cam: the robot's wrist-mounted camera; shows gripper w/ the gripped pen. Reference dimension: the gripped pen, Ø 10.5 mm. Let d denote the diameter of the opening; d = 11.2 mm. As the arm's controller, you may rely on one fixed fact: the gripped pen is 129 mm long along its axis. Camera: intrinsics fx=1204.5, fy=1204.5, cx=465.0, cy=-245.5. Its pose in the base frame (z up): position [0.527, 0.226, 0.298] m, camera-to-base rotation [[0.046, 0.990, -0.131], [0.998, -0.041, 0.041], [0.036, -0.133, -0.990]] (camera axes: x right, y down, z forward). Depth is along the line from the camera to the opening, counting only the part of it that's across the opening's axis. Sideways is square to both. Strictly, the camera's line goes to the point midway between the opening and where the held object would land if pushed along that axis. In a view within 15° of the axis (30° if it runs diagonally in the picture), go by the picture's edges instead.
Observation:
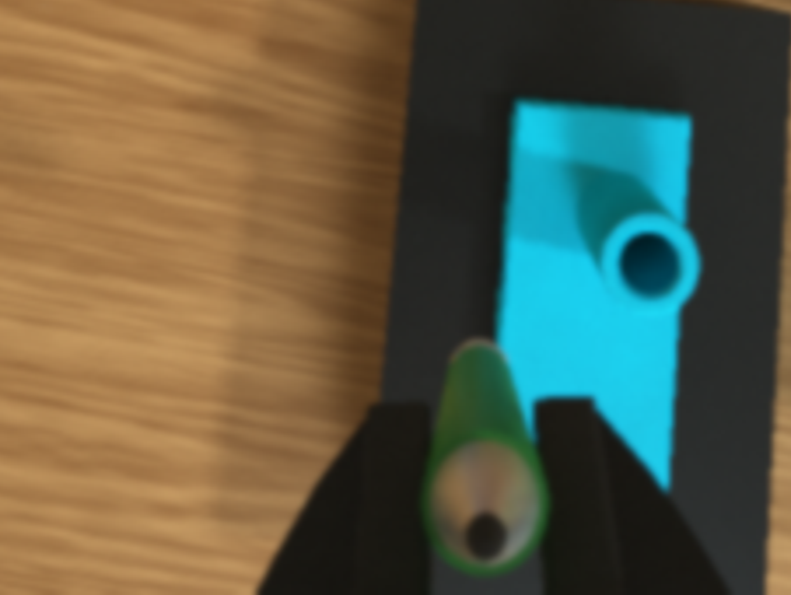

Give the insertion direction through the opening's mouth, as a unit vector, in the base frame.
[0.00, 0.00, -1.00]

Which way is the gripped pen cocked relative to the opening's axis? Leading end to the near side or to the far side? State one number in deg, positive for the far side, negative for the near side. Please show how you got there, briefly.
Leading end at (479, 373)
50 mm back along its center line: (481, 409)
If it were straight, that would be at (497, 519)
The difference has a component of 102.2 px to the near side
At about 8.14 px/mm, that's 102.2 / 8.14 = 12.6 mm
Its back end leans asin(12.6 / 50) = 15° that way, so its leading end points to the far side
=> 15

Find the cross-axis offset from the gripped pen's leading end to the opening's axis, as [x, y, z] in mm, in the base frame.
[-13.3, 31.8, 0.0]

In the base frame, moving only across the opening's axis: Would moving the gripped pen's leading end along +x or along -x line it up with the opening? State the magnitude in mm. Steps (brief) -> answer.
Move right ≈ 34.3 mm, along [-0.30, 0.95, 0.00]
Move to the far side ≈ -3.0 mm, along [0.95, 0.30, 0.00]
x: 34.3 × -0.3 + -3.0 × 0.95 = -13.1 mm
=> -x, 13.1 mm

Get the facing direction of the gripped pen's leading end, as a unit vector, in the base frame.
[0.25, 0.03, -0.97]

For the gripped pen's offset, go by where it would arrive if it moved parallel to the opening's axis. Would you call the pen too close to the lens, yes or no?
No

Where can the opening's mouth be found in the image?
(649, 264)

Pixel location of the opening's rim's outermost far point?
(660, 294)

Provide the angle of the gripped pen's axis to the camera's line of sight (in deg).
5 degrees

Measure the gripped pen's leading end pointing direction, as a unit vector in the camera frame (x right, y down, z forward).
[0.01, 0.38, 0.93]

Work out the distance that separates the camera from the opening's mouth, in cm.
23.8 cm

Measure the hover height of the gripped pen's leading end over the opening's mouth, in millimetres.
9.9 mm
